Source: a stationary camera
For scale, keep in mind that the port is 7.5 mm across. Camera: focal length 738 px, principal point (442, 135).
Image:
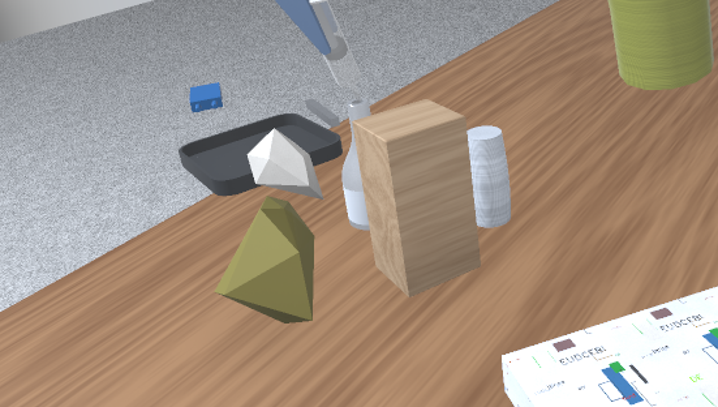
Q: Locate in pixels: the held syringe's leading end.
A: (358, 99)
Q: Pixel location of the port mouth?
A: (357, 101)
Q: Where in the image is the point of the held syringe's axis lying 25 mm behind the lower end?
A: (347, 75)
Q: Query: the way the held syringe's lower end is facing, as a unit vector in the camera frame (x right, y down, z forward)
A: [0.19, 0.55, 0.81]
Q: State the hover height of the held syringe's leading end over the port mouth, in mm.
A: 1.1
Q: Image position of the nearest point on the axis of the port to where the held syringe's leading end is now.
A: (357, 100)
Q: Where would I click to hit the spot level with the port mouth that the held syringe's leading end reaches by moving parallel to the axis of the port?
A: (359, 100)
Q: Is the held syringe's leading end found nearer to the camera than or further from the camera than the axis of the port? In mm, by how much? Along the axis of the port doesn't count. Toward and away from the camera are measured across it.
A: Can't tell exactly from this view: probably between 6.0 mm nearer and 6.0 mm further. I'd look again from closer, or from another side.
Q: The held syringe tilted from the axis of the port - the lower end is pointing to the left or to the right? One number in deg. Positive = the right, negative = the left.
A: 11
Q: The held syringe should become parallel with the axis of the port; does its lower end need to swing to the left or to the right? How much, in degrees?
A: 11° left
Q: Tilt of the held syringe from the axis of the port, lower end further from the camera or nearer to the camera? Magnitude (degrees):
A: 32° further
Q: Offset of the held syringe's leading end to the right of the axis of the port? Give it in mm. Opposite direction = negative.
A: 1.0
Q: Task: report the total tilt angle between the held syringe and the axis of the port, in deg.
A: 34
